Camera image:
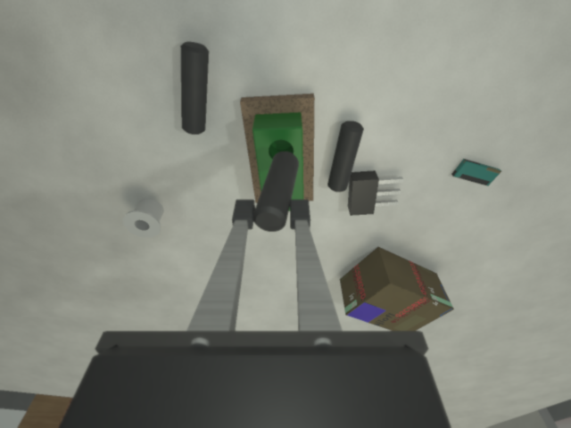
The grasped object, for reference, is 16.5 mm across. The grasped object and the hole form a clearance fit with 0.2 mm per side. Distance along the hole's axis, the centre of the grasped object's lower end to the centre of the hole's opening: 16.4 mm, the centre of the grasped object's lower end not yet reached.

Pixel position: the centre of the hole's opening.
(281, 151)
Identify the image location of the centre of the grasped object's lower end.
(286, 161)
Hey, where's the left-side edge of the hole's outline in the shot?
(268, 151)
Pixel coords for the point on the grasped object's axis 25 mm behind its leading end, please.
(279, 185)
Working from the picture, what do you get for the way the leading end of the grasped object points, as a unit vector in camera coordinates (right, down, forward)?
[0.15, -0.65, 0.74]
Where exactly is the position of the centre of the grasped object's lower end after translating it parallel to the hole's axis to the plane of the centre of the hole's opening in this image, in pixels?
(286, 148)
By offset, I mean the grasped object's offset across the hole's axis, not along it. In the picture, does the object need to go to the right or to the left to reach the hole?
It needs to go to the left.
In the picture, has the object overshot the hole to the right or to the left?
It has overshot to the right.
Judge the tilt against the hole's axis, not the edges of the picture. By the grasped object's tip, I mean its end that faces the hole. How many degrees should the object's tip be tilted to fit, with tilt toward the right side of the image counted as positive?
-9°
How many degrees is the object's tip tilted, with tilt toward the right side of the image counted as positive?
9°
